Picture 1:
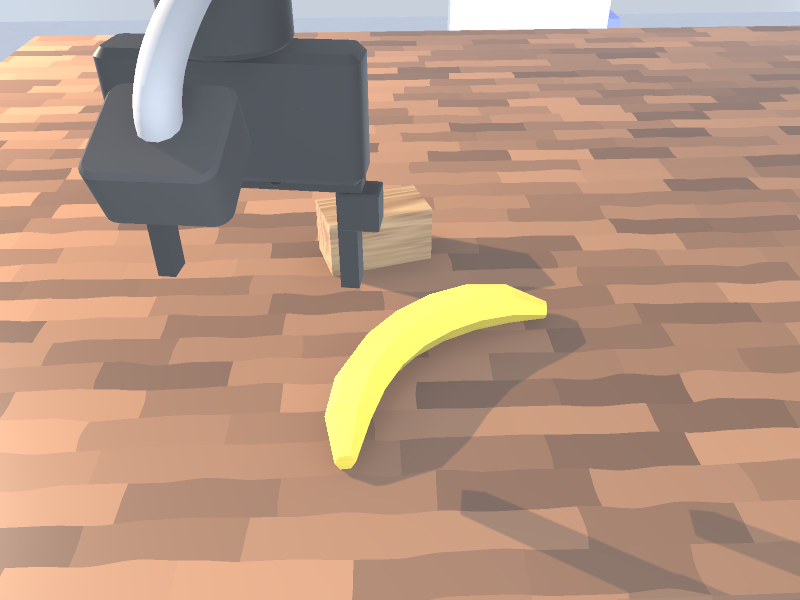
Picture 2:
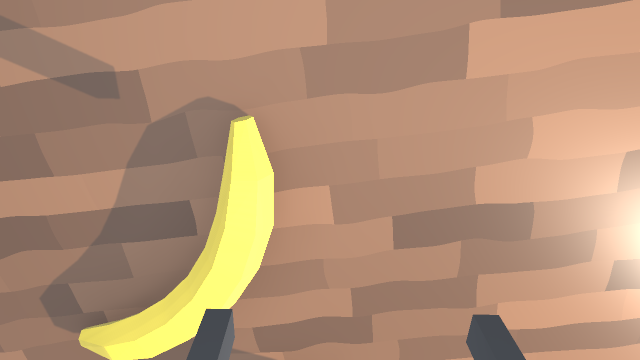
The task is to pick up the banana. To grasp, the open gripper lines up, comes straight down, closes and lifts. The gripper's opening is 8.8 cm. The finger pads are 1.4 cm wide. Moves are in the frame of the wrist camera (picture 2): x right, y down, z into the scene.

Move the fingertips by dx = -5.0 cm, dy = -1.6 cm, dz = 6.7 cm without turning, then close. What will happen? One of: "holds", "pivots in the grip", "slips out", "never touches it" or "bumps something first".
holds

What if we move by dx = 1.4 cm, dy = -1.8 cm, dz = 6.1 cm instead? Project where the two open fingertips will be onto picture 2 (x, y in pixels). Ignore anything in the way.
[286, 245] and [449, 249]
